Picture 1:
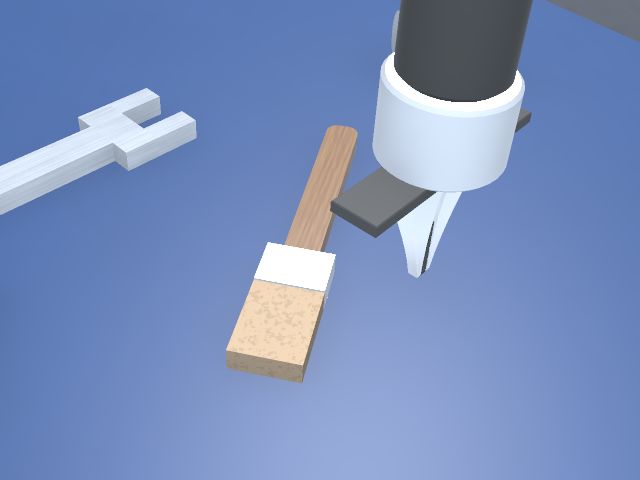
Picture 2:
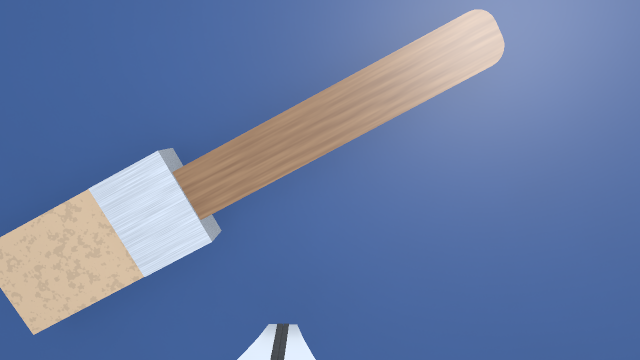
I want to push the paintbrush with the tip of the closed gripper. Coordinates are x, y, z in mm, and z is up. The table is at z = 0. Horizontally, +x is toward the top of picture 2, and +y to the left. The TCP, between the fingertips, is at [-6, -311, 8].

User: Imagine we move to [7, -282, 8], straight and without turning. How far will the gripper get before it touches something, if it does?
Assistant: All the way
